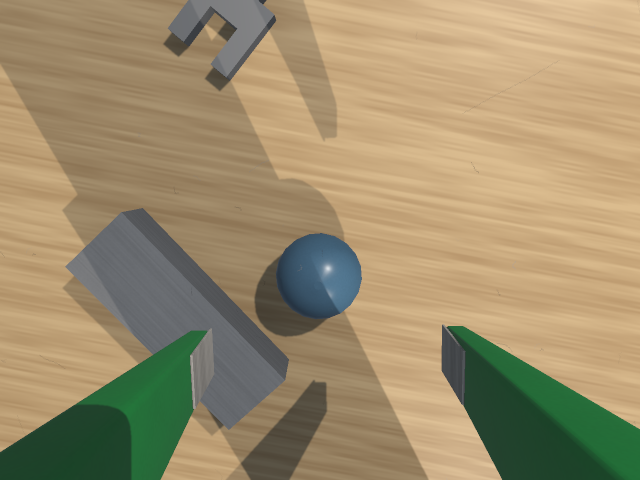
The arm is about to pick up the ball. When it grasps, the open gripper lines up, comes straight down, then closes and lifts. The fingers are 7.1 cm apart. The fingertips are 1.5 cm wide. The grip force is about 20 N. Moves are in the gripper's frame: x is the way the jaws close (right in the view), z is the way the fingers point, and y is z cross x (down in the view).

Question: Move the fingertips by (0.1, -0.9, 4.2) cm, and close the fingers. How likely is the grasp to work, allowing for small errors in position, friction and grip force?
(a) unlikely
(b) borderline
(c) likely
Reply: a
